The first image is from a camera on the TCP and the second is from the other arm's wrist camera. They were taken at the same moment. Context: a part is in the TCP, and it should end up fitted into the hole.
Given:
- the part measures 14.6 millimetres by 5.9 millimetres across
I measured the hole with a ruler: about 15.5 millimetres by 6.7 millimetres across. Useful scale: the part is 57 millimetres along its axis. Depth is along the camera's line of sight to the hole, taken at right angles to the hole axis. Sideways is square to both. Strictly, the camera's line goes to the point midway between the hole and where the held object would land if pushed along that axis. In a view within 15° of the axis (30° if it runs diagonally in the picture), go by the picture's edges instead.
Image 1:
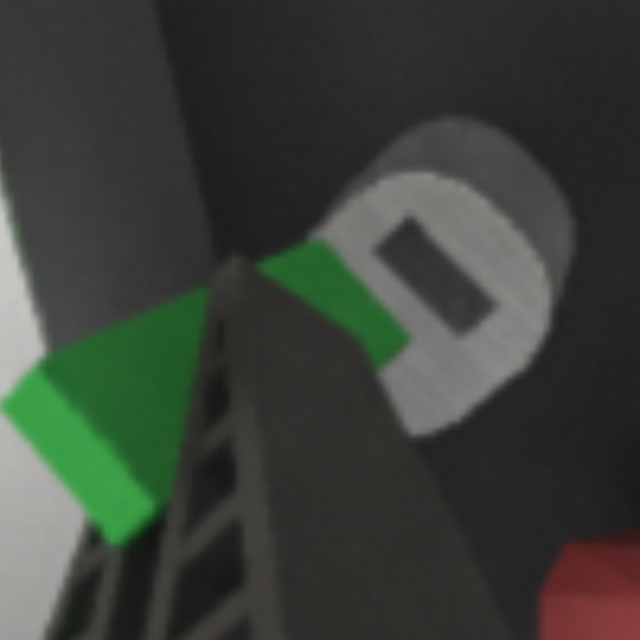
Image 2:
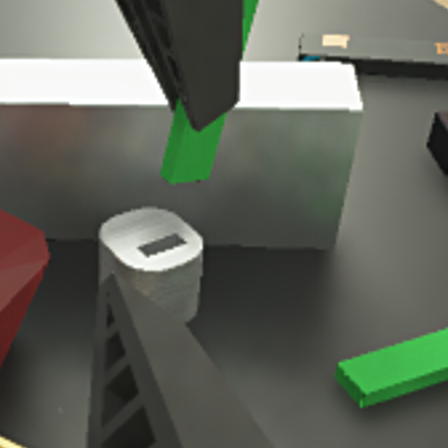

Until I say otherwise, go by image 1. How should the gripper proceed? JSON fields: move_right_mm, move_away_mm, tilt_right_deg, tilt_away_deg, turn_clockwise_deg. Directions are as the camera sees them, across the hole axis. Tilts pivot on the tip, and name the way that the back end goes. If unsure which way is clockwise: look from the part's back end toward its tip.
{"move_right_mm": 6.7, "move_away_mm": 1.9, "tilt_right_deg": 11, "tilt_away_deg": 4, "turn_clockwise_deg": 2}
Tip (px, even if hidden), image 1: (351, 304)
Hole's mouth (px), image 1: (435, 278)
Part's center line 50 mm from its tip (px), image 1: (118, 432)
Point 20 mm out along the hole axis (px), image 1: (401, 342)
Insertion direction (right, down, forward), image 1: [0.28, -0.41, 0.87]
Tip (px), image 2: (183, 177)
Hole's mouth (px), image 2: (161, 245)
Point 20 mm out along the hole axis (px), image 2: (164, 190)
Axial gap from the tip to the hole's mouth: 22.0 mm
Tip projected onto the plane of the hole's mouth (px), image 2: (179, 238)
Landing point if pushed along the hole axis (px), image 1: (394, 237)
